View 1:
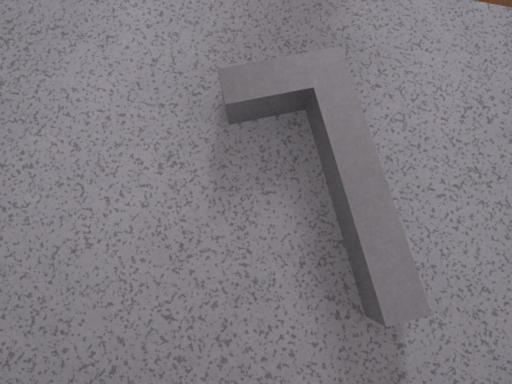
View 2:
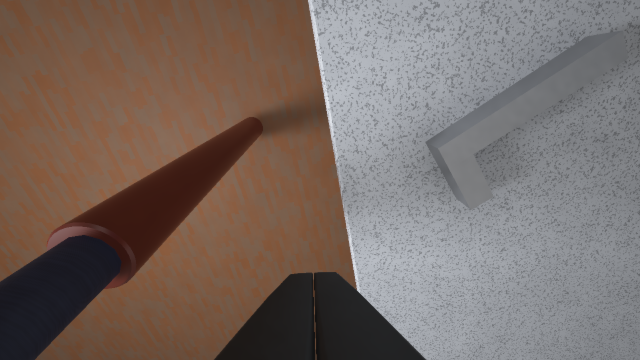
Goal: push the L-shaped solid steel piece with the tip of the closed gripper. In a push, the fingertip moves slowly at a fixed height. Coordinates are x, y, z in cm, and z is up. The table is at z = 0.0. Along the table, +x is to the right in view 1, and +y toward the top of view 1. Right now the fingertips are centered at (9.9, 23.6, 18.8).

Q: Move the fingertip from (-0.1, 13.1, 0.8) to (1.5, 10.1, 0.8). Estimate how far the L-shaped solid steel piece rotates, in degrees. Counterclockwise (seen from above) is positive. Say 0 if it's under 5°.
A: 0
